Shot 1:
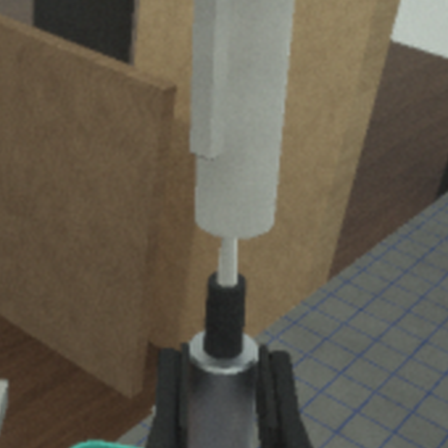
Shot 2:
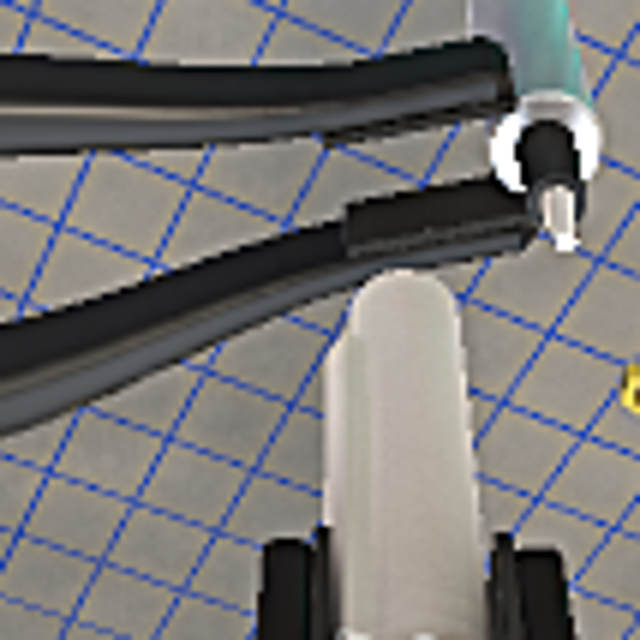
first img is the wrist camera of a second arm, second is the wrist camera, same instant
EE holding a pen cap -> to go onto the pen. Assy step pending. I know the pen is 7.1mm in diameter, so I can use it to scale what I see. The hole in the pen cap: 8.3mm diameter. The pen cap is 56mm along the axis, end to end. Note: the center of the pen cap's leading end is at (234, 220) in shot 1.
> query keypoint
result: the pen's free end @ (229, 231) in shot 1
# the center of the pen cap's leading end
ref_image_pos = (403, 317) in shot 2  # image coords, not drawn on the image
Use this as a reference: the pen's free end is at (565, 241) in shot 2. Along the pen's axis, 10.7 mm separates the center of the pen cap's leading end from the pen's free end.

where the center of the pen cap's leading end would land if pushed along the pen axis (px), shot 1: (230, 288)
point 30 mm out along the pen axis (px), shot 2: (598, 397)
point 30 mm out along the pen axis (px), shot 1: (240, 37)
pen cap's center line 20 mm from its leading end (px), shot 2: (409, 428)
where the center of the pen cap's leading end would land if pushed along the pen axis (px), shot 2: (401, 265)
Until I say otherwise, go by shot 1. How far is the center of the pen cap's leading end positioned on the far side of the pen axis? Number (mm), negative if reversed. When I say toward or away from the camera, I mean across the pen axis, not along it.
-17
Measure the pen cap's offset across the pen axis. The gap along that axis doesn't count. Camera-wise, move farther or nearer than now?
Farther
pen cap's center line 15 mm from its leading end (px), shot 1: (240, 111)
